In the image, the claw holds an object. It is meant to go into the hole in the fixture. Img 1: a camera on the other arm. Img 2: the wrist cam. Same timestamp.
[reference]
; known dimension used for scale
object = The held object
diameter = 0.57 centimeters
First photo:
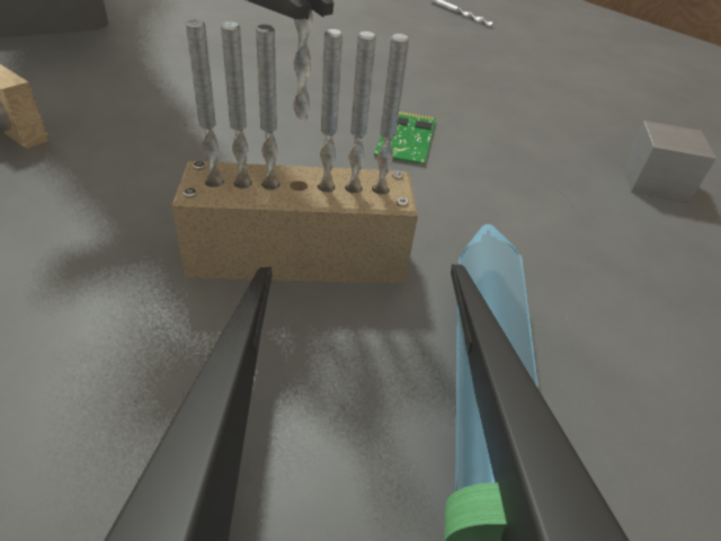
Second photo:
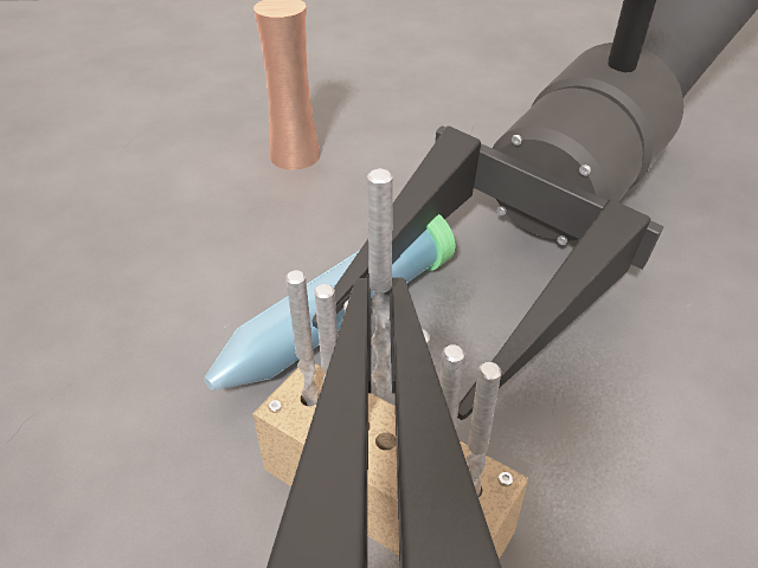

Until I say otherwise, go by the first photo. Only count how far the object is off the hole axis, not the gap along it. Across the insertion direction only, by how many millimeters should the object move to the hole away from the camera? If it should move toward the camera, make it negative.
-1.5 mm
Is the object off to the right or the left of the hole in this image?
The right
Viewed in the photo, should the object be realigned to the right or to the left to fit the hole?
Left
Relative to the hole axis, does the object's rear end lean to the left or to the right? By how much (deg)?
0°
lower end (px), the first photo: (301, 117)
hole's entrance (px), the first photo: (298, 185)
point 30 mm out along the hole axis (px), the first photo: (299, 110)
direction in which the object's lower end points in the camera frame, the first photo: [-0.09, 0.72, 0.68]
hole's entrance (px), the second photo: (386, 441)
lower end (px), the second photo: (381, 391)
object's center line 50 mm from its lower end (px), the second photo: (380, 261)
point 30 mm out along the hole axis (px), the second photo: (386, 382)
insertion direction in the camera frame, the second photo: [0.01, 0.73, 0.68]
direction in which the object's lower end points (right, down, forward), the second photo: [0.01, 0.74, 0.67]
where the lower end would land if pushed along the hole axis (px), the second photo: (381, 443)
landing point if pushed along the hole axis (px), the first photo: (300, 183)
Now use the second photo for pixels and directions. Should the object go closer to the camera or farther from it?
Farther
